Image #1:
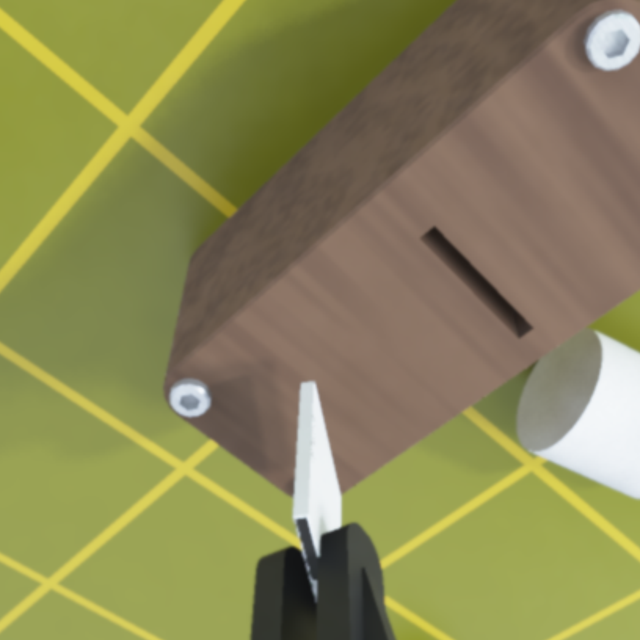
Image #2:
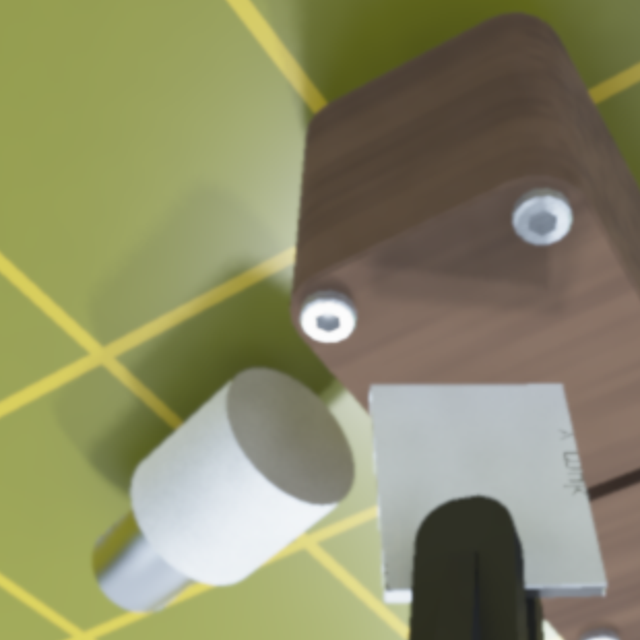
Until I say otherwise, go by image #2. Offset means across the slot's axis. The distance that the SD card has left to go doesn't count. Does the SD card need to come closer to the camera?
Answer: No.

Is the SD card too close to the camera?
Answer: Yes.

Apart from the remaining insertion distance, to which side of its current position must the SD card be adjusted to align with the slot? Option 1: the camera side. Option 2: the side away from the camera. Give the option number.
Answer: 2

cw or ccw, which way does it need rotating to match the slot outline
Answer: ccw

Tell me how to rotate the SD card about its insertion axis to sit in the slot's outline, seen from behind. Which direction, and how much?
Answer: Counterclockwise, 33.7 degrees

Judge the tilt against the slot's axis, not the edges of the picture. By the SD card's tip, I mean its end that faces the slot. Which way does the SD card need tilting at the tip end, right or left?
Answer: Right

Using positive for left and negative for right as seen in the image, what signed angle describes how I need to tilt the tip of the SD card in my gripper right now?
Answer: -3.5°

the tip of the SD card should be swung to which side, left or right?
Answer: right

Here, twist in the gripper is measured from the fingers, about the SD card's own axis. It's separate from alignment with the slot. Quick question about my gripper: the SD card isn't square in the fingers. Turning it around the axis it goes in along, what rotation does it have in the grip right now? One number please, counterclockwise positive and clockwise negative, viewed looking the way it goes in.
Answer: -19.3°

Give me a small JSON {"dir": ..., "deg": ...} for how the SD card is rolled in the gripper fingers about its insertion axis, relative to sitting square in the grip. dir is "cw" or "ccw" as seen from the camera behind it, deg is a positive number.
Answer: {"dir": "cw", "deg": 19.3}

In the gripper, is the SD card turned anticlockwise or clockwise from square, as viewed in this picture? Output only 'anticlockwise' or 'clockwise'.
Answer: clockwise

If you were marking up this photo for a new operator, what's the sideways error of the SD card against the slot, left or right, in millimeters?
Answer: Left, 14 mm

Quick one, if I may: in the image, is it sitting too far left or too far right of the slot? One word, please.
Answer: left

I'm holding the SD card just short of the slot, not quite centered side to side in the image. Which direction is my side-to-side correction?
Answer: Rightward.
